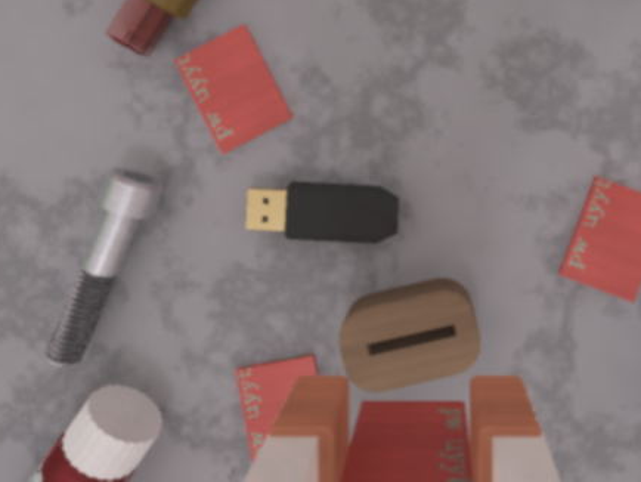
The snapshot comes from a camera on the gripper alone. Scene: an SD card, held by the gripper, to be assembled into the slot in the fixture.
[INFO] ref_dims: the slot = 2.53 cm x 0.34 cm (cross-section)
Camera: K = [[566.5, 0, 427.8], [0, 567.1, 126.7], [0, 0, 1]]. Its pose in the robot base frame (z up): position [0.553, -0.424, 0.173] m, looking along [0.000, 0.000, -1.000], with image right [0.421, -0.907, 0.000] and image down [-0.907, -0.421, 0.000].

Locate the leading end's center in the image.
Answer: (413, 404)

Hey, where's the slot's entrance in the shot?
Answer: (411, 340)

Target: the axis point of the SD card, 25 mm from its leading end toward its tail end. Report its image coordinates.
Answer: (408, 468)

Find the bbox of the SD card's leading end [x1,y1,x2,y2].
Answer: [362, 399, 464, 409]

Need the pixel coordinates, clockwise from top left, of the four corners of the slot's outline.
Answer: (366, 344), (453, 324), (456, 336), (369, 356)

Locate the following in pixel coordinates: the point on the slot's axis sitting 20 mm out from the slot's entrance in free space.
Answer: (409, 370)

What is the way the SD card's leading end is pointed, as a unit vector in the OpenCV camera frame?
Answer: [0.01, 0.01, 1.00]

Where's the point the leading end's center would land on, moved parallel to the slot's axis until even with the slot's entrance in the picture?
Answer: (416, 357)

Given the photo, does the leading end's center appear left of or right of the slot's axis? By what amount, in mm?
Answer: Right, 1.6 mm

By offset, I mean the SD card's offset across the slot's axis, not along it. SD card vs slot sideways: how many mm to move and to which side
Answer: 1.6 mm, left

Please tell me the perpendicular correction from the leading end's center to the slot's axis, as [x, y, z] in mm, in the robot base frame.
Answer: [3.9, 3.2, 0.0]

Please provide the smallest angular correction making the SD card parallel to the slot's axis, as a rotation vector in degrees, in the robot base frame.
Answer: [1, 0, 0]

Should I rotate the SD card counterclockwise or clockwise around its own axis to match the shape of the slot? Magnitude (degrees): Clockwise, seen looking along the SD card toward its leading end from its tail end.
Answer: Counterclockwise, 13°

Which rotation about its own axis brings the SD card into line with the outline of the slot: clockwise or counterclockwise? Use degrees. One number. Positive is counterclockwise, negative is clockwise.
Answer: 13

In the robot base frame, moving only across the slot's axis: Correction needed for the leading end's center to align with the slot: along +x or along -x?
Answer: +x

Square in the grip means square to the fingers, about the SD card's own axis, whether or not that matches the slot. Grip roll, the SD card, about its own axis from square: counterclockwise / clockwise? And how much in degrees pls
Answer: 0°

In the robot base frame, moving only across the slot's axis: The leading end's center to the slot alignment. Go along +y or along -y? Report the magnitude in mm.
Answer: +y, 3.2 mm

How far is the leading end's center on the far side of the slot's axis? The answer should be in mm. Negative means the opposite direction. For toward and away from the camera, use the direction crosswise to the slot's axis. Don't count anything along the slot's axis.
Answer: 4.8

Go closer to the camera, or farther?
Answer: Closer.

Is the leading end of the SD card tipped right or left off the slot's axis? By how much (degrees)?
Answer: Right, 1°
